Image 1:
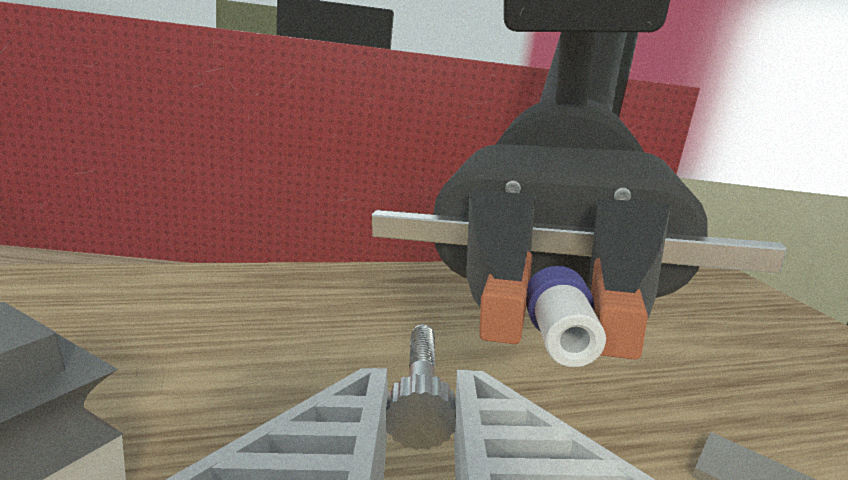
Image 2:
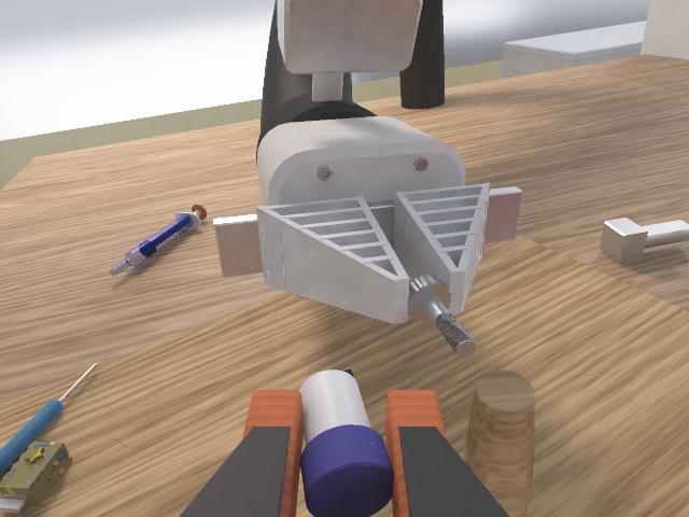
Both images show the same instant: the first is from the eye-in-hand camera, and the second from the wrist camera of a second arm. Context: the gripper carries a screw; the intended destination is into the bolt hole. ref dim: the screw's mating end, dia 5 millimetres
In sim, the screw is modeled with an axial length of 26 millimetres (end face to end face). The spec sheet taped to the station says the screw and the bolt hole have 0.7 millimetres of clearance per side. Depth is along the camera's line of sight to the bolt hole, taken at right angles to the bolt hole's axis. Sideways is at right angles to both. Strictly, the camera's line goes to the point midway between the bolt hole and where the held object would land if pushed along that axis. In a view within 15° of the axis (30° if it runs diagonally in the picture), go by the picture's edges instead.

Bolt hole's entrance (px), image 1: (576, 342)
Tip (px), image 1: (422, 334)
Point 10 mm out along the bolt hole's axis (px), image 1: (587, 368)
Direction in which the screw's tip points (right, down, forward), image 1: [0.00, -0.39, 0.92]
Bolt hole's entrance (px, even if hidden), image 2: (328, 391)
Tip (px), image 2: (466, 349)
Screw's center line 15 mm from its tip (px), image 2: (439, 314)
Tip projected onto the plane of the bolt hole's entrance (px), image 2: (473, 360)
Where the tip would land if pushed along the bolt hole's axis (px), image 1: (423, 326)
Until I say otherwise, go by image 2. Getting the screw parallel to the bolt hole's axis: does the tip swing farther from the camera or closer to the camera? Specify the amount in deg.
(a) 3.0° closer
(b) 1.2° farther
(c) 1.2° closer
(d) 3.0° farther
d
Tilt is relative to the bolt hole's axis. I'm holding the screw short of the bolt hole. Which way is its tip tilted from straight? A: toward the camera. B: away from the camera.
A
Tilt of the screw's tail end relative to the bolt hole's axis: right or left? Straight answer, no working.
Left
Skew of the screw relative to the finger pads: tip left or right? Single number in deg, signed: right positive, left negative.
0.0
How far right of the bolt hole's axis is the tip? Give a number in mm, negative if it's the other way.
31
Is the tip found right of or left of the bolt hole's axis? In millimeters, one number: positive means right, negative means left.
31
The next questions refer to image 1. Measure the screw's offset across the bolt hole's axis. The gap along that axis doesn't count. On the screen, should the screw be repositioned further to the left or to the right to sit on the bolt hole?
It should be repositioned further to the right.
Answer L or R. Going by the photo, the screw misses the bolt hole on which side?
L
